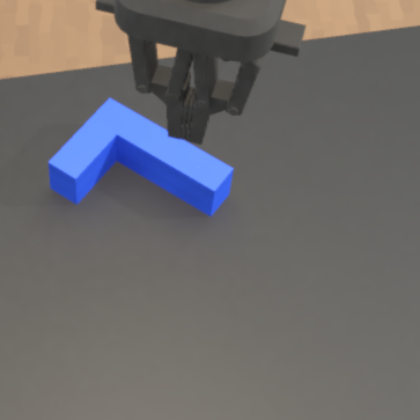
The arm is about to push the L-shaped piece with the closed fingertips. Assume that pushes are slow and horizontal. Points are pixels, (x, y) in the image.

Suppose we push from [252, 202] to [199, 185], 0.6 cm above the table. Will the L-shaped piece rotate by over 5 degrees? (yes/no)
no
